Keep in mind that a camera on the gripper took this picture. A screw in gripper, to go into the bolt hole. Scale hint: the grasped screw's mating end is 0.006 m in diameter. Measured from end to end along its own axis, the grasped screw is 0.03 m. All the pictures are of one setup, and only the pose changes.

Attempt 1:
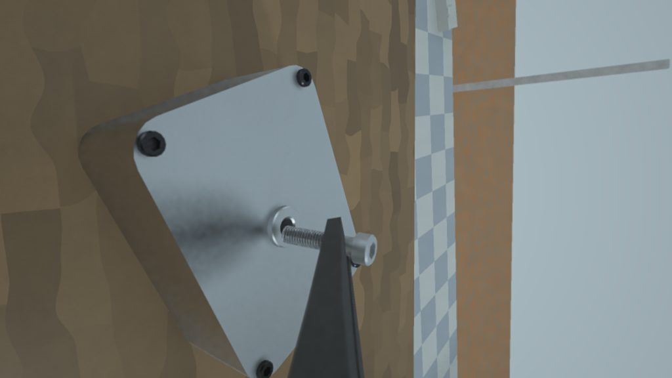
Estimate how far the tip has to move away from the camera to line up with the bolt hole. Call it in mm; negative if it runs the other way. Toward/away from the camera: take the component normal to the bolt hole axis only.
+4.0

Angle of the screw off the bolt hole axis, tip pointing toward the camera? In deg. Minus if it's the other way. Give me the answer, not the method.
+12.0

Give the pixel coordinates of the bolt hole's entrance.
(287, 227)

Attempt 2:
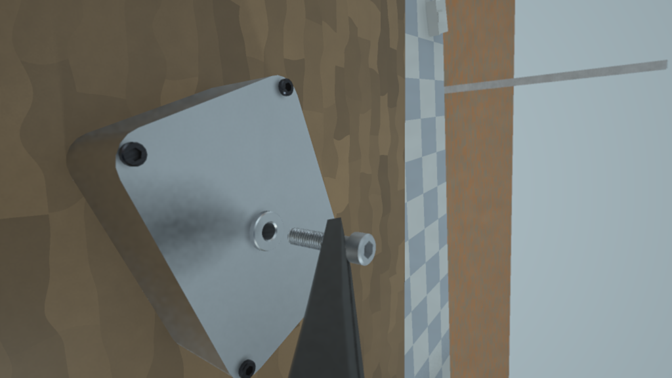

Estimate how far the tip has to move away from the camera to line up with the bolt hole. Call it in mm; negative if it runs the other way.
0.0

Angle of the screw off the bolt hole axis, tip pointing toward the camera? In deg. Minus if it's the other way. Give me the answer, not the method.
0.0

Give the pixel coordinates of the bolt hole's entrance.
(269, 231)

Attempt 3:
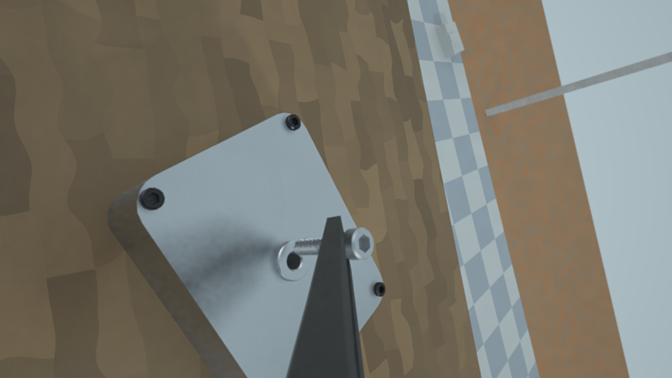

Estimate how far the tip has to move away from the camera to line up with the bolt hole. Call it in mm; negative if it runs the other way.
+2.8

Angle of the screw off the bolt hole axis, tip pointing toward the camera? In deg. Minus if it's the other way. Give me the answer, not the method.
0.0

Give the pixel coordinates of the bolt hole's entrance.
(294, 260)

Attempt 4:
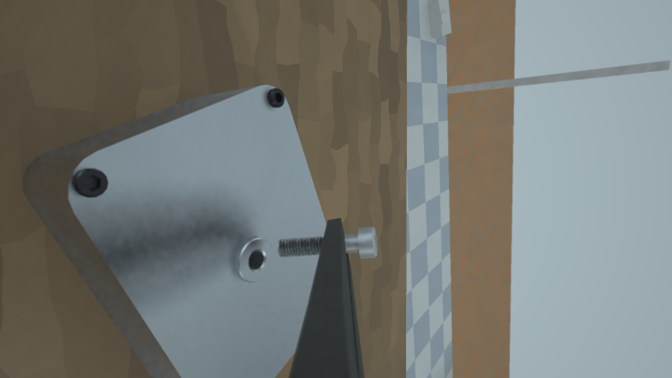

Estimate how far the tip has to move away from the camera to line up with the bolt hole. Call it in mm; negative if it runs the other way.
-1.8

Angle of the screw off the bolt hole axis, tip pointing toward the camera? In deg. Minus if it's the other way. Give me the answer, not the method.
+24.2

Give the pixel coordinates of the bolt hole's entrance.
(257, 260)
